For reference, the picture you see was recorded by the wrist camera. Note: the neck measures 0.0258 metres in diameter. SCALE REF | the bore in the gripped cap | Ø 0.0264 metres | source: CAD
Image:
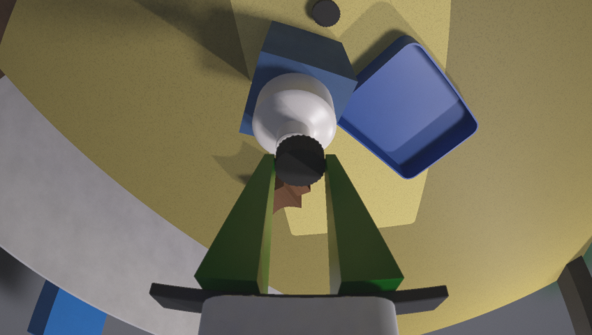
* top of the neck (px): (293, 147)
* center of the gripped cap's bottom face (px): (300, 154)
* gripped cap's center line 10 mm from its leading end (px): (299, 164)
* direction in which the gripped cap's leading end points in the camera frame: [0.01, -0.67, 0.74]
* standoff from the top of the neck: 23.6 mm
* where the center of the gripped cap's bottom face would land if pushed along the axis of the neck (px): (300, 132)
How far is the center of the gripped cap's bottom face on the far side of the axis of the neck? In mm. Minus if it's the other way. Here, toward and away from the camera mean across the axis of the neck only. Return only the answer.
-13.3
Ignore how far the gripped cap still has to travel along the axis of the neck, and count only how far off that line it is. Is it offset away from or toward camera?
Toward
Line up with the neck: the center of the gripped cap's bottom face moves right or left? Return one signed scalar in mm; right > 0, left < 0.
-4.4
